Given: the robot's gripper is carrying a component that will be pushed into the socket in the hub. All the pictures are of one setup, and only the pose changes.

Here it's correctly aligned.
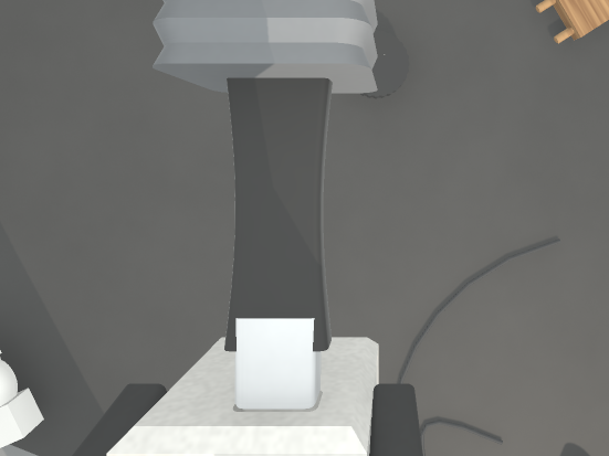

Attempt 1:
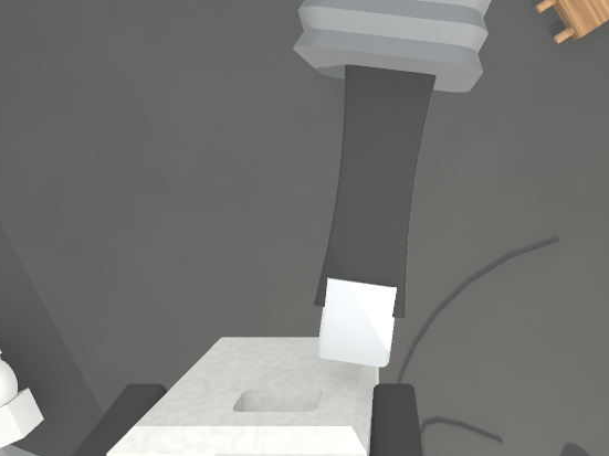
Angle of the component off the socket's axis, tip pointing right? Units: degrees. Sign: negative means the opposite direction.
-7
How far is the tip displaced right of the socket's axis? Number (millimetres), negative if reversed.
7
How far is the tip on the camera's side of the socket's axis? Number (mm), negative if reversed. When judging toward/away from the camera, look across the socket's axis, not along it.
-4
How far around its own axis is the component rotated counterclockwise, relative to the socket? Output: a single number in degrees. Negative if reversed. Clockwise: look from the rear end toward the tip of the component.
-3
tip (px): (354, 355)
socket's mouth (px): (279, 400)
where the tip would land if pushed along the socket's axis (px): (354, 375)

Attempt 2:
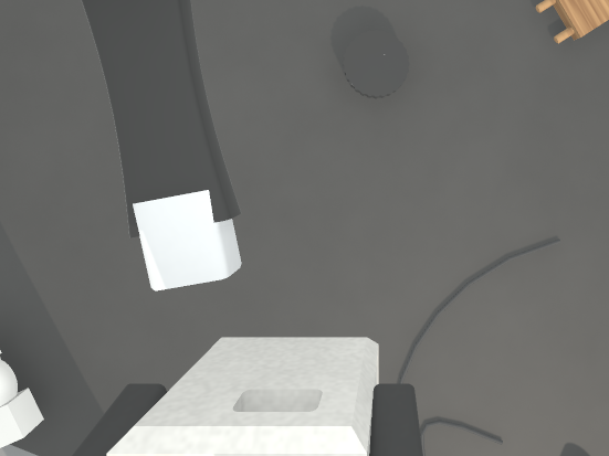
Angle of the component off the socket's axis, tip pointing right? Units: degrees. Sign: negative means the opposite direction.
12
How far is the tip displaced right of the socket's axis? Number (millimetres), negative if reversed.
-7
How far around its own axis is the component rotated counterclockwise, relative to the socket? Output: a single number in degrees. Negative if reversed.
-4
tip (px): (198, 278)
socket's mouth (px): (279, 400)
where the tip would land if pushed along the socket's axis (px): (197, 404)
